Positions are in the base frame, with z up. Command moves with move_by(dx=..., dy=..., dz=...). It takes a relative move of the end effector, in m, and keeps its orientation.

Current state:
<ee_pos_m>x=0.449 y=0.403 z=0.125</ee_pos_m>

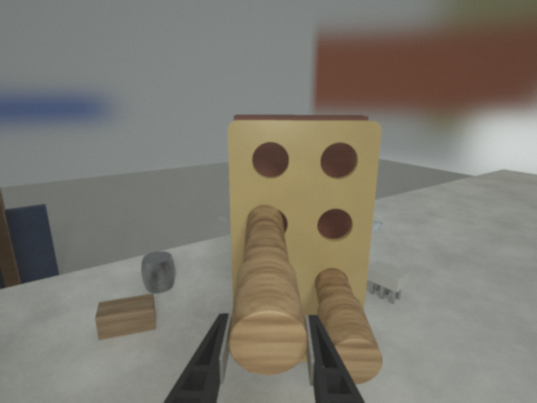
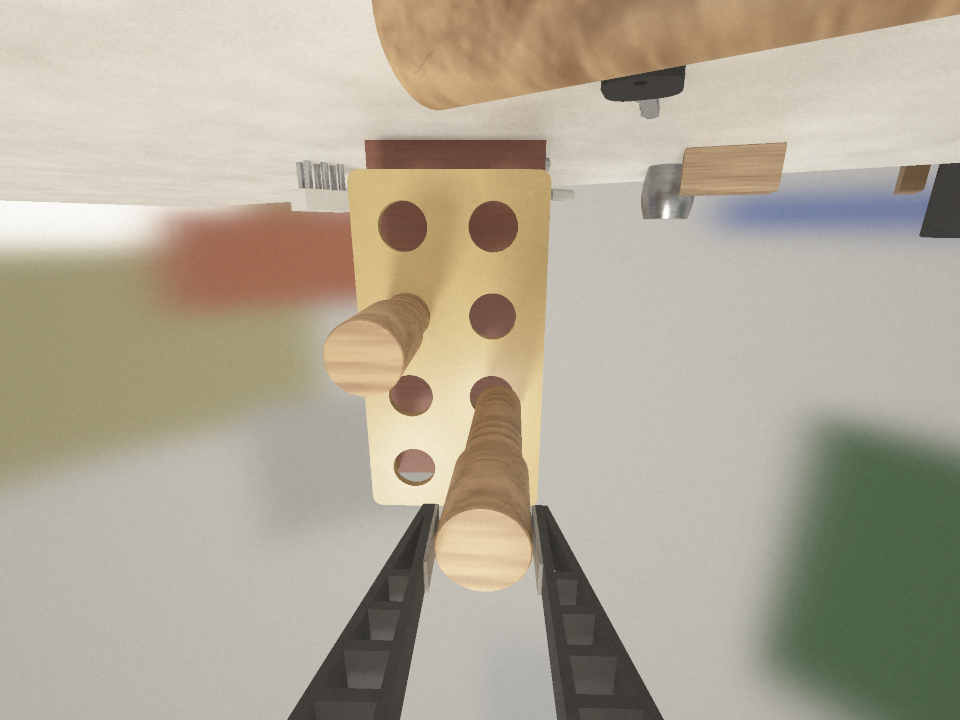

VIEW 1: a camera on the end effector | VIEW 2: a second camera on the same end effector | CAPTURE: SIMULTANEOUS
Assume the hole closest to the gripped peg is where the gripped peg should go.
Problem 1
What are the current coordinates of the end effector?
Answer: x=0.449 y=0.403 z=0.125
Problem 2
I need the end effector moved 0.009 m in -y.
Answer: move_by(dx=0.000, dy=-0.009, dz=0.000)
